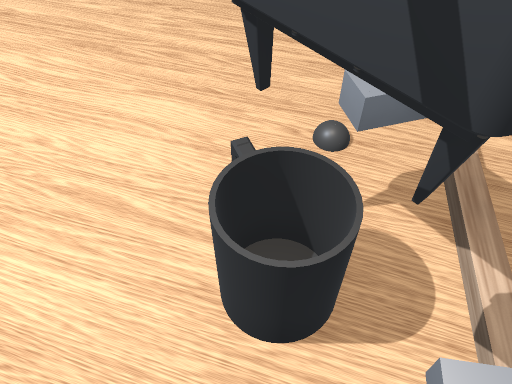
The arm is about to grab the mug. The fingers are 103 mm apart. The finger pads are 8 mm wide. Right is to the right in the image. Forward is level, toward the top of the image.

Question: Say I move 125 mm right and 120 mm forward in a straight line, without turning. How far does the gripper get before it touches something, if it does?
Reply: All the way
